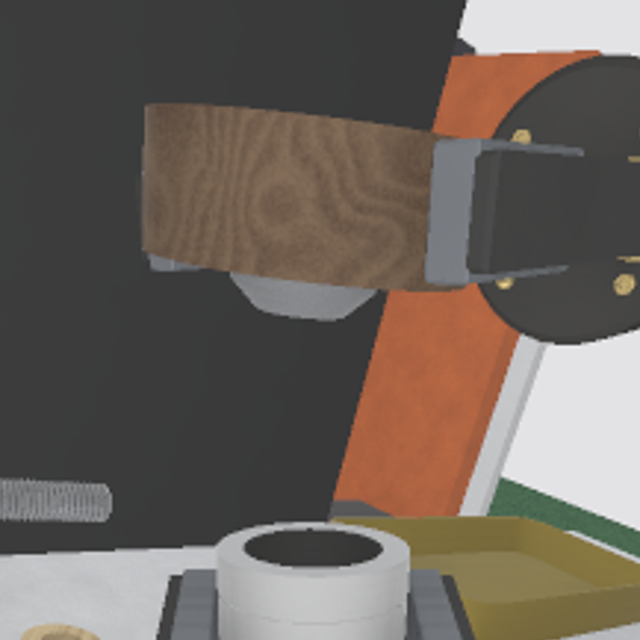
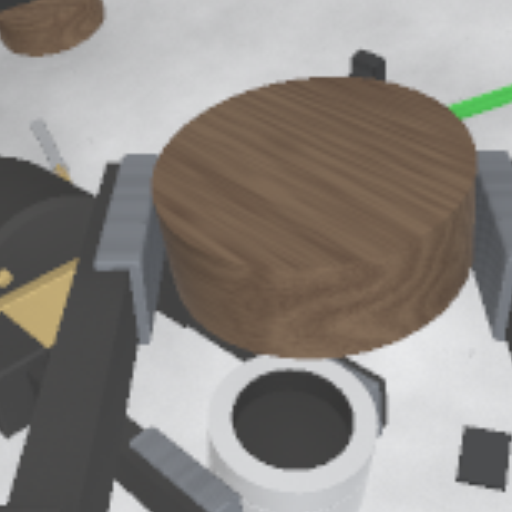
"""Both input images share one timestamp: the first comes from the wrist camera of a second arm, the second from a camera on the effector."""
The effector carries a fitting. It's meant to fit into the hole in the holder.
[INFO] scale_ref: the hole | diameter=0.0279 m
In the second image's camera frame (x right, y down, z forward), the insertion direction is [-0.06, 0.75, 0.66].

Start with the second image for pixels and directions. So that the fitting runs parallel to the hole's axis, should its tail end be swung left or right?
right
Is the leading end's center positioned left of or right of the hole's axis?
right
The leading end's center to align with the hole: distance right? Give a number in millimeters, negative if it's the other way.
-3.4
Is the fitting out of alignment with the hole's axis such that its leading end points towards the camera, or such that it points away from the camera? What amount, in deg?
towards, 0.5°
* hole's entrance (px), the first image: (312,546)
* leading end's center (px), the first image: (300,311)
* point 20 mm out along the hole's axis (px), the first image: (314,448)
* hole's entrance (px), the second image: (293,417)
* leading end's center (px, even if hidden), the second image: (324,276)
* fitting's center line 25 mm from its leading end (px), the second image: (313,174)
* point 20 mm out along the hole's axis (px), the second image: (298,360)
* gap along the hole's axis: 44.8 mm
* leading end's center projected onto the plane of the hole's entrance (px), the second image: (307,414)
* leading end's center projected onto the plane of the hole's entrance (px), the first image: (297,544)
